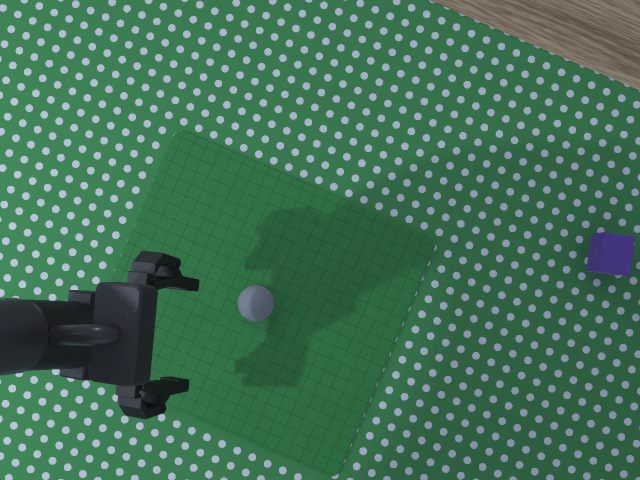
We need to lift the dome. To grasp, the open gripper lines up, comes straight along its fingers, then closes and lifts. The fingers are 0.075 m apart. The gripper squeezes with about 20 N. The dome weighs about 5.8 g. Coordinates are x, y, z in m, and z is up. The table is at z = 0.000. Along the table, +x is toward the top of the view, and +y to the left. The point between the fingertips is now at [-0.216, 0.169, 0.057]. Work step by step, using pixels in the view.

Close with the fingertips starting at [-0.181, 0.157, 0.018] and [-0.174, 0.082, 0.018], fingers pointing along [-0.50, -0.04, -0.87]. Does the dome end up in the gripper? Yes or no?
Open fingertips: [204, 292] and [288, 285]
Their height above the table: 0.018 m
Way in: clear.
Between the pads: nothing. They close 0.005 m short of it.
Answer: No
